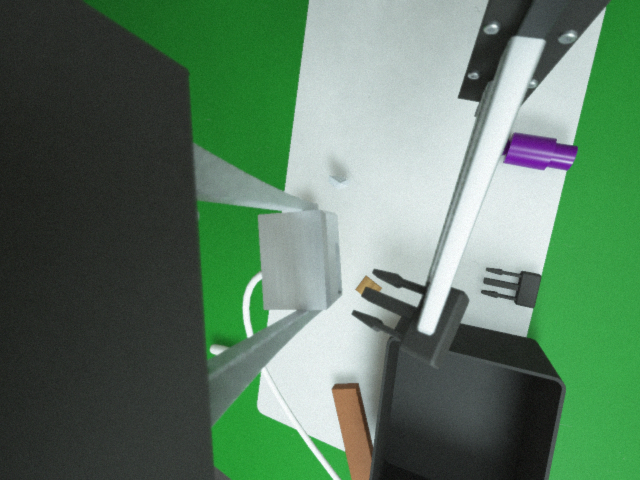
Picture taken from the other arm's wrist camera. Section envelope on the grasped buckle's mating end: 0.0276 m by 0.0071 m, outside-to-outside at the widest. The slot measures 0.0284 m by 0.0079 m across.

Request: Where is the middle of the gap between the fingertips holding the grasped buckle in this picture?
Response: (423, 323)
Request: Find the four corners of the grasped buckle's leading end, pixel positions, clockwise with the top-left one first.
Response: (374, 268), (380, 273), (358, 318), (350, 314)
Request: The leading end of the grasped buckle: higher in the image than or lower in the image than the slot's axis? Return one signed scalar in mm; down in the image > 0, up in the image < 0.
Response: 13
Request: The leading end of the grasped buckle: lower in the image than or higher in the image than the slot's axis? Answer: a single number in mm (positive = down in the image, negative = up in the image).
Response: 13
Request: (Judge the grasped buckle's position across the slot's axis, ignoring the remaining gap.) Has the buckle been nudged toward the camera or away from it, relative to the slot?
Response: Toward it
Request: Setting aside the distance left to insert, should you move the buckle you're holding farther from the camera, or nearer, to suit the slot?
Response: Farther
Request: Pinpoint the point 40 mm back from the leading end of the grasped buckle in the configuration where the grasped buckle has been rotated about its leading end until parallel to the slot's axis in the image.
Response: (454, 292)
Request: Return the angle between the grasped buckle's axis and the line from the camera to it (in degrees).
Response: 55°
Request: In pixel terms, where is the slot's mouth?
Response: (338, 267)
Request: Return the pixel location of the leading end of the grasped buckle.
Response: (366, 293)
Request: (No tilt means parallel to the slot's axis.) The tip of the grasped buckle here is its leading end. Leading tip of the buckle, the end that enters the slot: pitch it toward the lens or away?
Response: Toward the lens
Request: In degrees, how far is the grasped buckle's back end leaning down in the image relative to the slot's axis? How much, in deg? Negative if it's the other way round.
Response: 18
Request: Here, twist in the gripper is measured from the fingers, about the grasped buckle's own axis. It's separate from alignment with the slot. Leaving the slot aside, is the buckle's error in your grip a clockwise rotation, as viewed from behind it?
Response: Yes
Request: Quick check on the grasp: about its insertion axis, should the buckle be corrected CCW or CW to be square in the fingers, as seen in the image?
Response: CCW
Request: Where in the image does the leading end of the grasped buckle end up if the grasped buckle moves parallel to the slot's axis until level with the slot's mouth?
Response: (335, 293)
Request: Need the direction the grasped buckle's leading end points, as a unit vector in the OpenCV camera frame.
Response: [-0.66, -0.21, 0.72]
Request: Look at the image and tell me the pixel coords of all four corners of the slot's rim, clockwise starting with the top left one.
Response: (335, 240), (338, 240), (341, 292), (338, 295)
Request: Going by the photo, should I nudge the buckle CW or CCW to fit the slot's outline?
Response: Nudge it 27° CCW.
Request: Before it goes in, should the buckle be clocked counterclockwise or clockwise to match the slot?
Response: counterclockwise
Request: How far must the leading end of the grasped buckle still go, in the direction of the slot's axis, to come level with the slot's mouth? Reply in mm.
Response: 16 mm
